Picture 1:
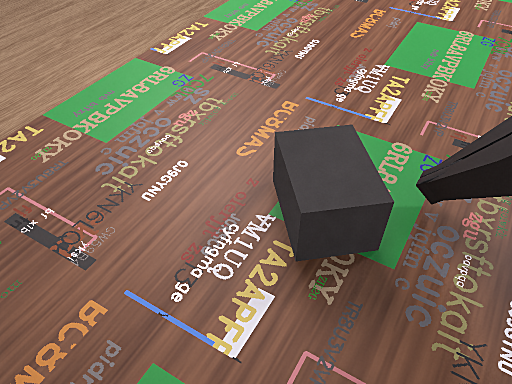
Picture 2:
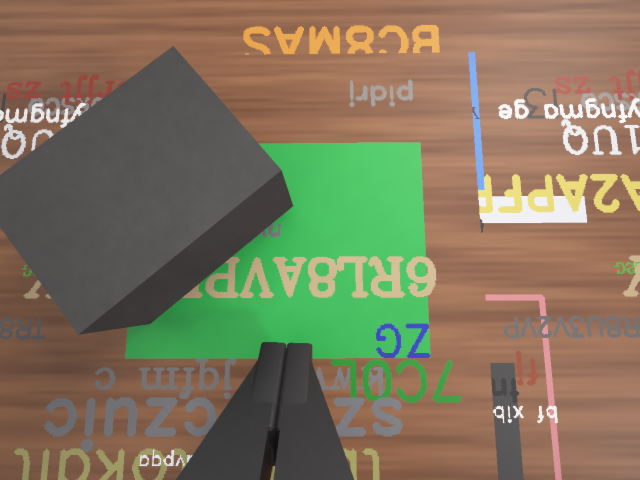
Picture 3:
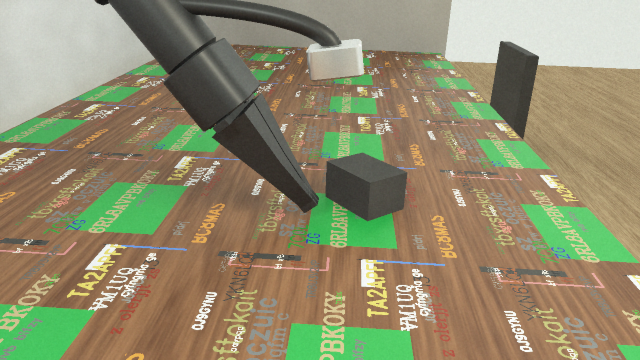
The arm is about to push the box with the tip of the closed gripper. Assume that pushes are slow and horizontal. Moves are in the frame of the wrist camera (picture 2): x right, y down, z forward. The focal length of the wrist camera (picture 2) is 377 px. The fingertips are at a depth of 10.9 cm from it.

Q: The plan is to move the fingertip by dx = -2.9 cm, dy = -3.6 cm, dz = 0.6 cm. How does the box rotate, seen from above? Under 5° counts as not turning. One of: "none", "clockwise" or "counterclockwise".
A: none
